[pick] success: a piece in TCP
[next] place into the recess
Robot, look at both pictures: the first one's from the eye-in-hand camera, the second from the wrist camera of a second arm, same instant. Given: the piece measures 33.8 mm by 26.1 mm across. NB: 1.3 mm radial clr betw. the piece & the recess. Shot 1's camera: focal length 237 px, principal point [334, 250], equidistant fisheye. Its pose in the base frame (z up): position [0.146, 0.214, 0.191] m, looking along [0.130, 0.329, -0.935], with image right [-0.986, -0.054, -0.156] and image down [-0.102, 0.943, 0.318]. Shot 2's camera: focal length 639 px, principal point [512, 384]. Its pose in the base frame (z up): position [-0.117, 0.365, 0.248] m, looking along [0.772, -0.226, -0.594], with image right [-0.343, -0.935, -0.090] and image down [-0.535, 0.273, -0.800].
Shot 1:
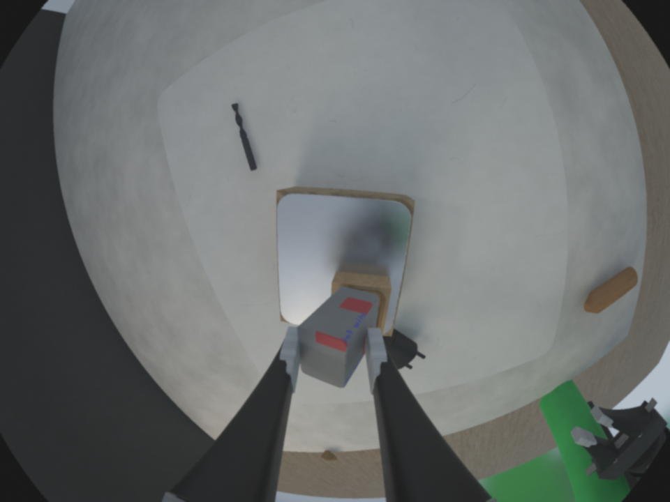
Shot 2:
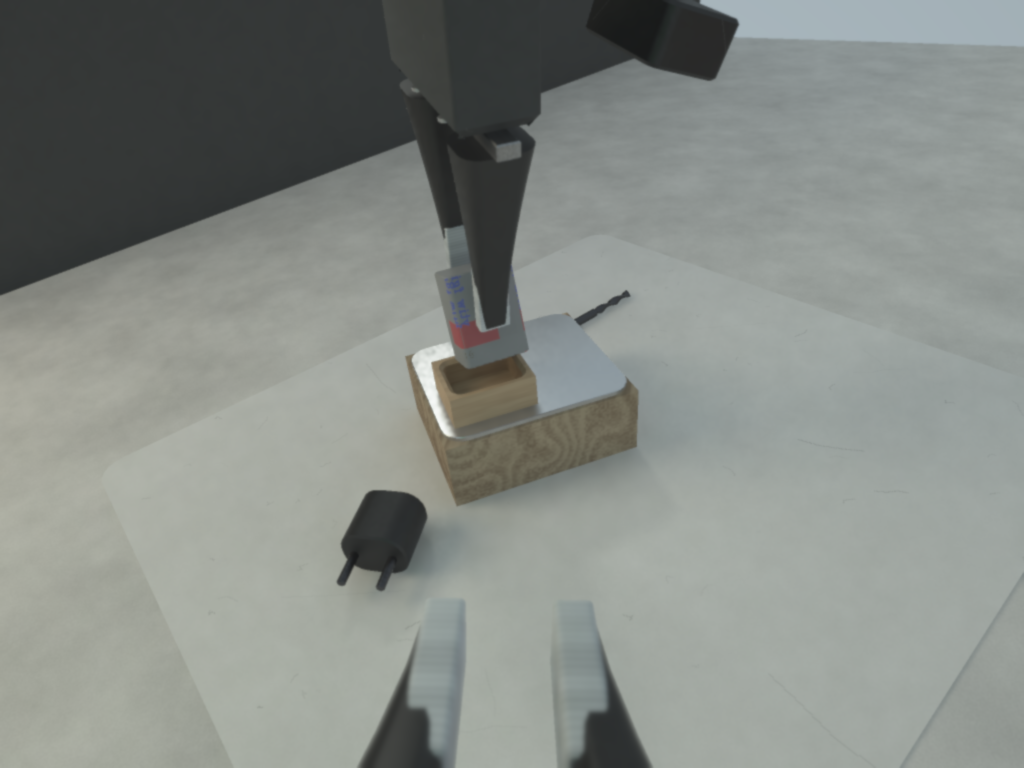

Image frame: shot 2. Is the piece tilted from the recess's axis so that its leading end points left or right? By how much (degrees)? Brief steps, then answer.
Leading end at [491, 354]
10 mm back along its center line: [487, 336]
If it were straight, that would be at [489, 338]
The difference has a component of 1.7 px left
At about 1.98 px/mm, that's 1.7 / 1.98 = 0.9 mm
Its tail end leans asin(0.9 / 10) = 5° that way, so its leading end points right
Final answer: 5° right
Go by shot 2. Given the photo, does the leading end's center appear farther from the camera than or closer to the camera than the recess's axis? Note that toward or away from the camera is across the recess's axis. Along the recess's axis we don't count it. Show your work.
Shot 2: leading end at [491, 354], recess at [481, 368]
Shot 1: leading end at [357, 313], recess at [357, 315]
Let g be the gap along the axis, d the offset away from shot 2's camera, and s the offset to the right in shot 2
s ≈ 6.0 mm
In shot 2 it looks 6.5 mm out along the axis: 0.82 g + 0.57 d - 0.01 s = 6.5
In shot 1 it looks -0.5 mm across the axis (right is positive): -0.97 d + 0.24 s = -0.5
Solving: g = 6.6 mm, d = 2.0 mm
Final answer: farther
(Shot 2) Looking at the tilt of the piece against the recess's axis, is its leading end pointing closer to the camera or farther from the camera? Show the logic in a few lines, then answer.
If it were straight, the piece would be seen about 56° from end-on
It's seen about 73° from end-on
Its tail end leans 73 - 56 = 17° farther from the camera, so its leading end points closer to the camera
Final answer: closer
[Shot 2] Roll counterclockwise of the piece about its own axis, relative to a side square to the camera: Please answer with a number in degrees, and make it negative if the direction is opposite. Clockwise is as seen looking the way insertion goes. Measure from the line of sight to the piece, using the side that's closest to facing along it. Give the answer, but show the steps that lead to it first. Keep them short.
Across its leading end, its midline runs from [461, 363] to [520, 345]
Square to the camera, that would run from [460, 361] to [522, 347]
So it's rolled about 14° counterclockwise
Final answer: 14
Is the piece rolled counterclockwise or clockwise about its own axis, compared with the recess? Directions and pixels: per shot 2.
counterclockwise
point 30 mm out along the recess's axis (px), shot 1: [353, 345]
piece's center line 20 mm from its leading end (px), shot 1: [343, 331]
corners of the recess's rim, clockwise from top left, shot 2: [440, 364], [505, 346], [524, 373], [455, 393]
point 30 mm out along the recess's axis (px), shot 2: [474, 318]
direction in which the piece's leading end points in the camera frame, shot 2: [0.20, 0.92, 0.33]
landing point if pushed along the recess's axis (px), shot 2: [493, 365]
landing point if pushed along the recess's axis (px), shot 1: [358, 307]
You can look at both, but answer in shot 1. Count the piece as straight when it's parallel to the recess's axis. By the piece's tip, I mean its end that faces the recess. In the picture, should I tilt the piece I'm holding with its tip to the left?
Yes
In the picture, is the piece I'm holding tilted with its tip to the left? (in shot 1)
No
